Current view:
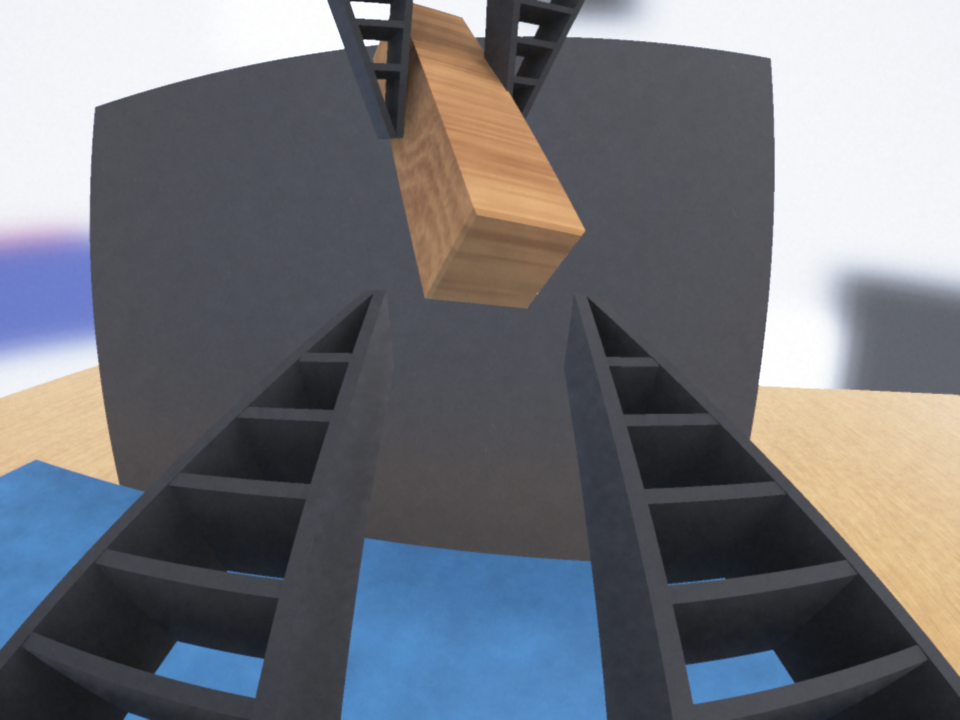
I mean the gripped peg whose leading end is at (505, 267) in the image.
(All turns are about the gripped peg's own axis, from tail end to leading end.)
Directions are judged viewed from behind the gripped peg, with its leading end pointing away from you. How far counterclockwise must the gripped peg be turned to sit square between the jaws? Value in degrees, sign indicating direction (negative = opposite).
-9
